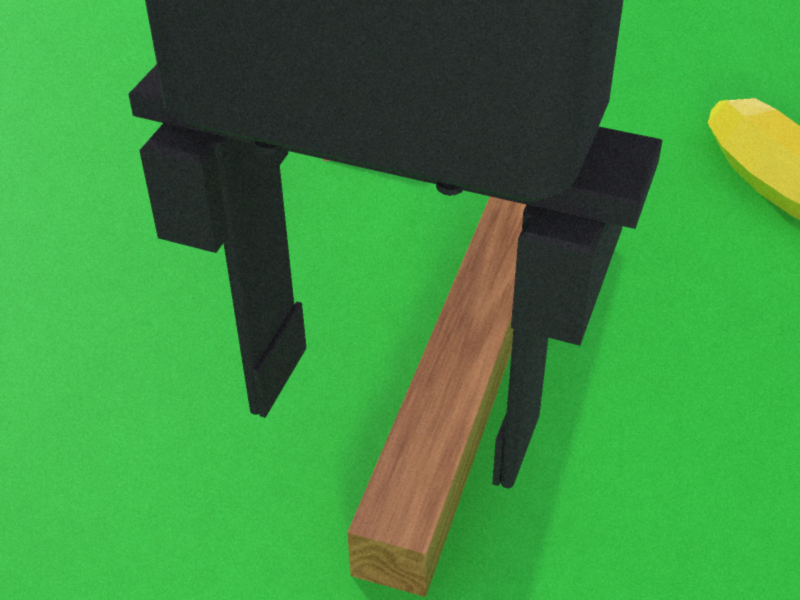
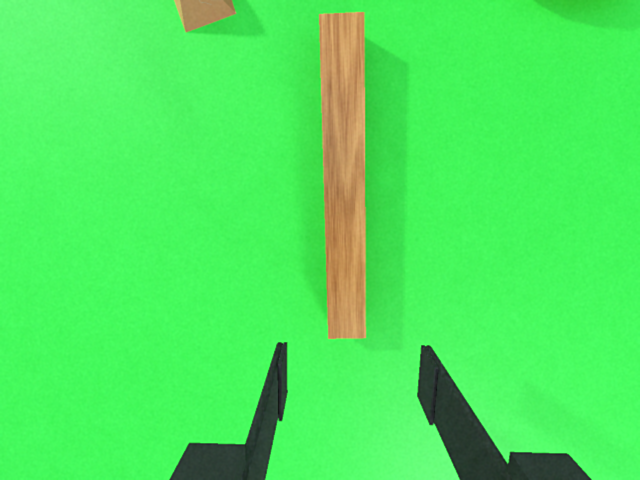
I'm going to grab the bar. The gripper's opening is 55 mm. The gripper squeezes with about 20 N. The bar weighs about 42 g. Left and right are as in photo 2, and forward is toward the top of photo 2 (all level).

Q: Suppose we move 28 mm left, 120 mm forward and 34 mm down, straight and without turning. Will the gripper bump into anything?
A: No.

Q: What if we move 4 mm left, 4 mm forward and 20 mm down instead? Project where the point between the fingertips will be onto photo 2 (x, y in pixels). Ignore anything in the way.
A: [340, 337]

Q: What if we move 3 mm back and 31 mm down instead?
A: [347, 338]
